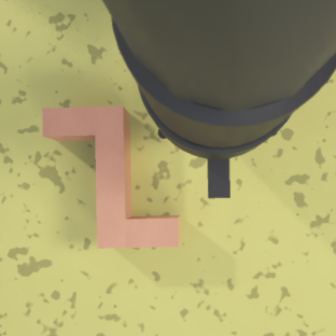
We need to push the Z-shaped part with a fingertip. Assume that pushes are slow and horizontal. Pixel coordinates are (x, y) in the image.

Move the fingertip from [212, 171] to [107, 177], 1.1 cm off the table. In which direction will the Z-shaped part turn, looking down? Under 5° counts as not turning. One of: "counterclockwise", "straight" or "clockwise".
straight
